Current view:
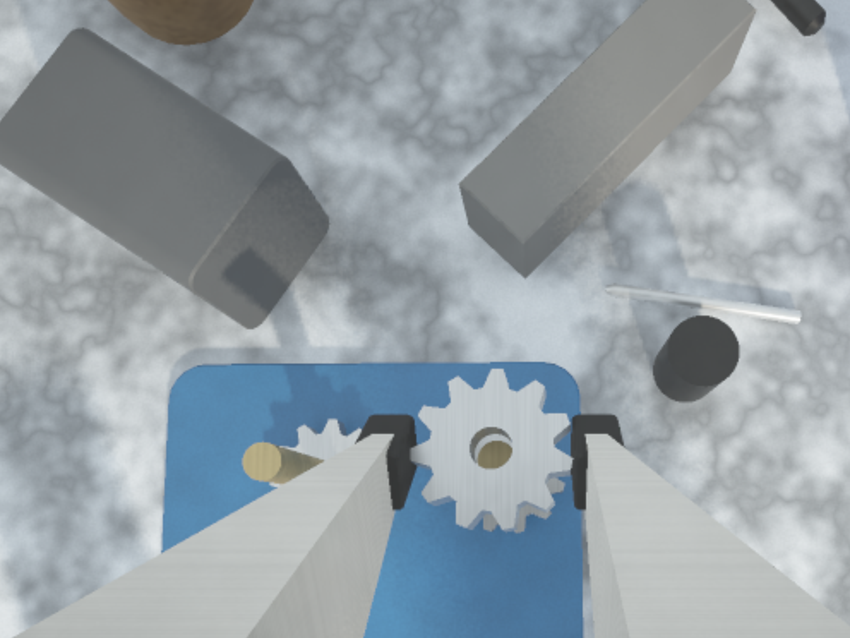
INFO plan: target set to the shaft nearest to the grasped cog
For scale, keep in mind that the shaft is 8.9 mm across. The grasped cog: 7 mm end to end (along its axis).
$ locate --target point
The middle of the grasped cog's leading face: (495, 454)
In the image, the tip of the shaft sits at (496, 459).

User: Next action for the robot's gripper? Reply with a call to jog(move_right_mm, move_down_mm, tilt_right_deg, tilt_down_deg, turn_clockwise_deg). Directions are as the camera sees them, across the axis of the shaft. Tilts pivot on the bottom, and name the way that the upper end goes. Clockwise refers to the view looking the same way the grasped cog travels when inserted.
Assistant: jog(0.0, 0.6, 3, 5, 0)
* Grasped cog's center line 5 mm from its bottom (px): (492, 450)
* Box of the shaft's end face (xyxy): [477, 440, 516, 479]

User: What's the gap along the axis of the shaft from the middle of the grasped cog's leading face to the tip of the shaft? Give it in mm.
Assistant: Hard to tell when looking along the axis: about 0 to 13 mm. A look from the side would settle it.
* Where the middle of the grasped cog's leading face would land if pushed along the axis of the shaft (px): (496, 457)
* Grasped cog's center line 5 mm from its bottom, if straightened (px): (493, 451)
